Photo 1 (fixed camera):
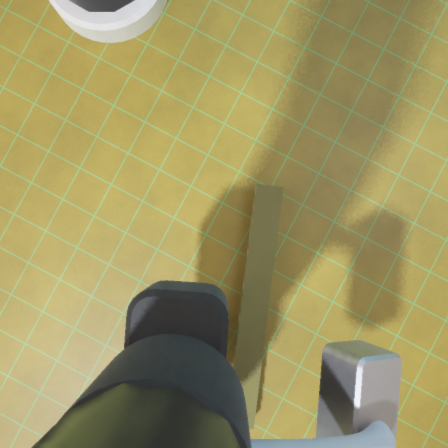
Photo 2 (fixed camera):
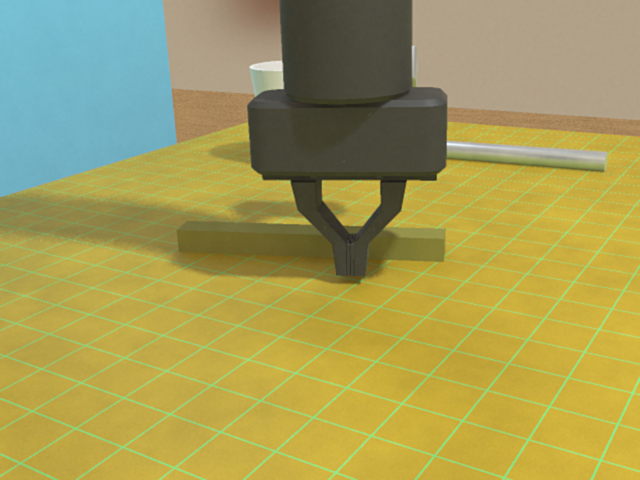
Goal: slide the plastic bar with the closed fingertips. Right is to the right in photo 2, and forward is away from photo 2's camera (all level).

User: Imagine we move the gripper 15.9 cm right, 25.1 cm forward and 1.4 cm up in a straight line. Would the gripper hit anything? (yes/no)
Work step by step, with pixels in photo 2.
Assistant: Path of the gripper's tip: (352, 269) to (523, 141)
Height above the table: 0.6 cm to 2.0 cm
After 2.5 cm, a finger hits the plastic bar at (388, 236).
Answer: yes
